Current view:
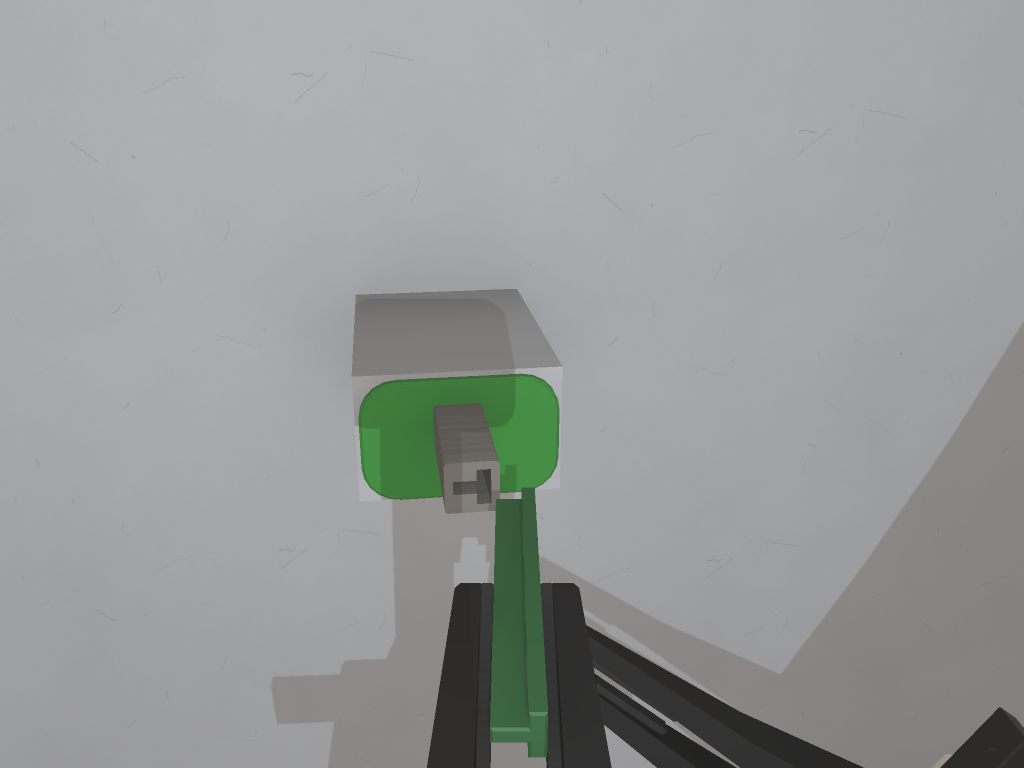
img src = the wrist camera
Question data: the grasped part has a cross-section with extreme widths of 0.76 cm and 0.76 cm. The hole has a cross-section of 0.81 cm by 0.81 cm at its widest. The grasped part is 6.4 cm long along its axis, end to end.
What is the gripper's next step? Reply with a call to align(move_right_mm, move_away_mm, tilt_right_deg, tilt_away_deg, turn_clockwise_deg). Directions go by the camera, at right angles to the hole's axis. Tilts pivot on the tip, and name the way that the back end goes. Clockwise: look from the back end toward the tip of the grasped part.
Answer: align(-7.6, 2.0, 8, 2, 0)
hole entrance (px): (472, 487)
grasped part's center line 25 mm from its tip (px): (516, 574)
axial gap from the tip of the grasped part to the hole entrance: 15.1 mm
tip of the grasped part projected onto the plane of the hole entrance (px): (504, 470)
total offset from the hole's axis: 7.8 mm
